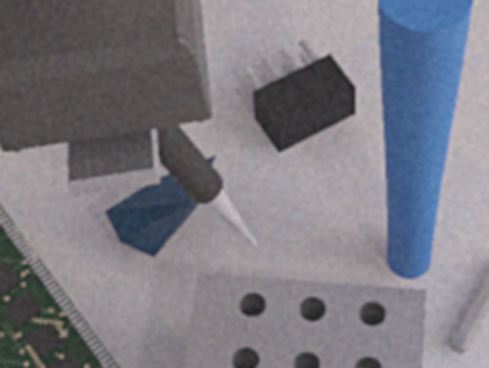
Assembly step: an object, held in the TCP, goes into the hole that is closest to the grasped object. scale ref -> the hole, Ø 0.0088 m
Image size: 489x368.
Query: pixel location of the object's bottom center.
(254, 243)

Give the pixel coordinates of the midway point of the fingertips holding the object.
(136, 106)

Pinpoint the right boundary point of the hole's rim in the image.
(266, 303)

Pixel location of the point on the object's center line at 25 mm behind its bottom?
(221, 205)

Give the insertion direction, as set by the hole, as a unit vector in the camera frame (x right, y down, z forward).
[-0.01, 0.67, 0.74]

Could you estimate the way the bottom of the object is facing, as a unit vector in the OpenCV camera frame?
[0.34, 0.59, 0.73]

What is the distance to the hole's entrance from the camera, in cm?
56.7 cm

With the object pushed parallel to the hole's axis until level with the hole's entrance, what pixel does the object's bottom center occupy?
(258, 305)

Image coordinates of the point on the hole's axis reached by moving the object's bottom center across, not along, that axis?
(248, 242)

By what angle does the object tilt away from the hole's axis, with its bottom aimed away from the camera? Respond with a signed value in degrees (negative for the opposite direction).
1.1

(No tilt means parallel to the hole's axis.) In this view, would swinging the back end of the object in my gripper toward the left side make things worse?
Yes

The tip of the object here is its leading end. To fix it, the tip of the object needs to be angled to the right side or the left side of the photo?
It needs to be angled to the left side.
